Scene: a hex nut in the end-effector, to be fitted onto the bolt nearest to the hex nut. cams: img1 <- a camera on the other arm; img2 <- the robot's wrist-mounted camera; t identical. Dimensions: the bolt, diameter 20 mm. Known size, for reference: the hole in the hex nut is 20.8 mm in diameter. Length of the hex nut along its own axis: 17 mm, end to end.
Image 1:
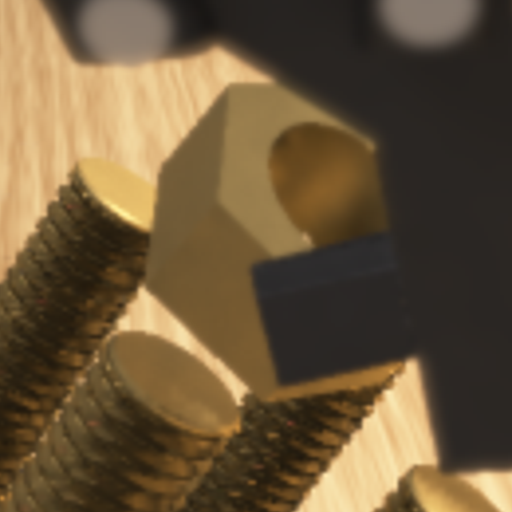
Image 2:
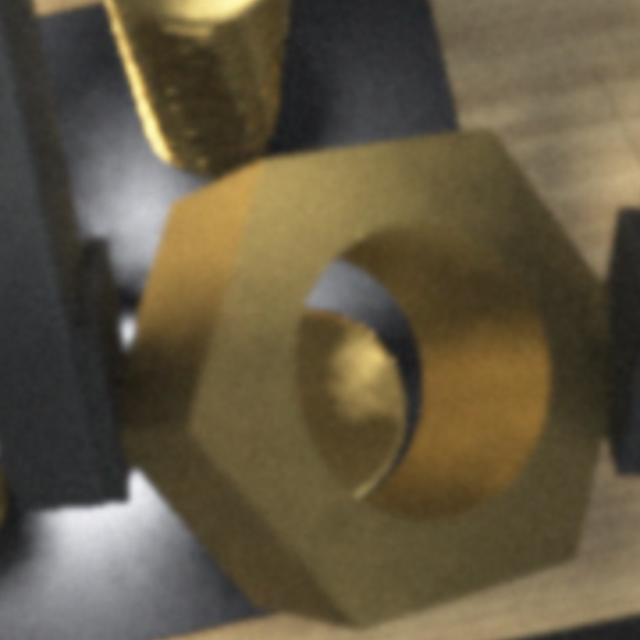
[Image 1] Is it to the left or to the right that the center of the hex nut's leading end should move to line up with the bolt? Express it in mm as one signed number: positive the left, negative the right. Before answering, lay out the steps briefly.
Leading end at (268, 277), bolt at (177, 377)
Gap along the axis ≈ 17.3 mm
Pushed straight on, it lands at (191, 386)
Its miss has a component of 16.2 px to the right
Scale that way ≈ 8.11 px/mm
Offset = 16.2 / 8.11 = 2.0 mm
So: +2.0
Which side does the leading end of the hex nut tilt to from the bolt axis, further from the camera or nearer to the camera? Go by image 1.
further
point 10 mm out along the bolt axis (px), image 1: (221, 315)
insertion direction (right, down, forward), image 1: [-0.59, 0.75, 0.28]
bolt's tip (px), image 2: (304, 411)
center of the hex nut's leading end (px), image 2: (314, 383)
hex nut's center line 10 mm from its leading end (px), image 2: (377, 376)
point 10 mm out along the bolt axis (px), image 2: (309, 409)
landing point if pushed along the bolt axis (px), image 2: (304, 389)
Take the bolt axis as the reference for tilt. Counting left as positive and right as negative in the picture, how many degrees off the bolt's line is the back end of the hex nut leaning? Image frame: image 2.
-25°
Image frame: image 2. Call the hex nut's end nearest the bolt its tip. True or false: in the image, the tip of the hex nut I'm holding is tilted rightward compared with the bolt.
False
